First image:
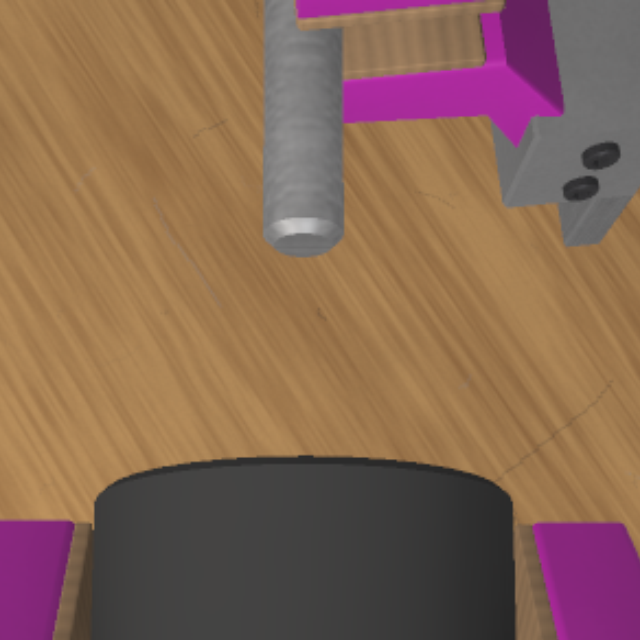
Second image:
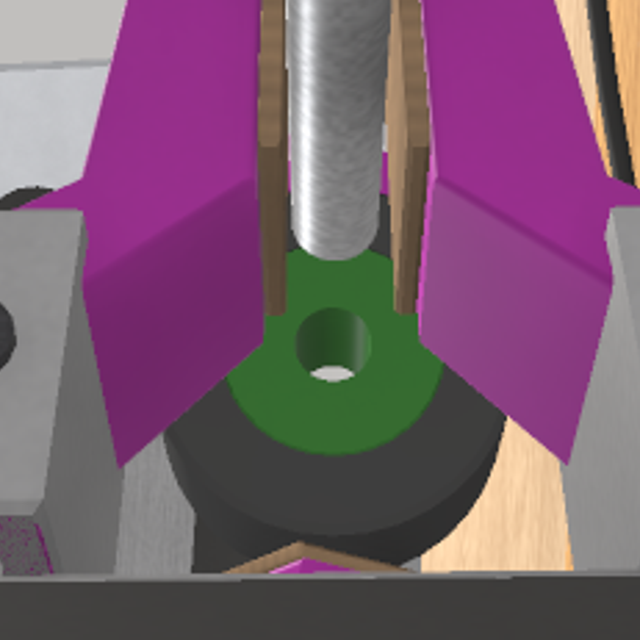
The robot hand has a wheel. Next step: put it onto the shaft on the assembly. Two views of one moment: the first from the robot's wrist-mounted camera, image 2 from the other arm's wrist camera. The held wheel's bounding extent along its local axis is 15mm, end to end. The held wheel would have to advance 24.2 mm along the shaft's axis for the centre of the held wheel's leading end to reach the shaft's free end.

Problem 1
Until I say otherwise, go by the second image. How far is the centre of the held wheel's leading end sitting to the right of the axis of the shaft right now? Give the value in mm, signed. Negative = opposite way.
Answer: 0.0
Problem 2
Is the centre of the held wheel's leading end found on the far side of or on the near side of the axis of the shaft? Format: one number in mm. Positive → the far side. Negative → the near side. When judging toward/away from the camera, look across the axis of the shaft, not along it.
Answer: 0.0
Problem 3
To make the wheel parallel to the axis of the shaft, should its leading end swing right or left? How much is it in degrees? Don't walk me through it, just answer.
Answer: 0°
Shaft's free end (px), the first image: x=303, y=245
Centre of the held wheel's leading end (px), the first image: x=302, y=500
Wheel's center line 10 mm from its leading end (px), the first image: x=302, y=610
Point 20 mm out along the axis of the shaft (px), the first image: x=302, y=455
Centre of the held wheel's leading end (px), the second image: x=333, y=343
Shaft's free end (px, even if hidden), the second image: x=335, y=227
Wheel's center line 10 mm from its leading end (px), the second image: x=332, y=383
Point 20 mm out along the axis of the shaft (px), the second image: x=333, y=325
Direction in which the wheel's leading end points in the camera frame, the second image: [0.01, -0.64, -0.77]
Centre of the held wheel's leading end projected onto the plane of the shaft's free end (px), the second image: x=335, y=227
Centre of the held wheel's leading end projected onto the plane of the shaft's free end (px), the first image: x=303, y=245
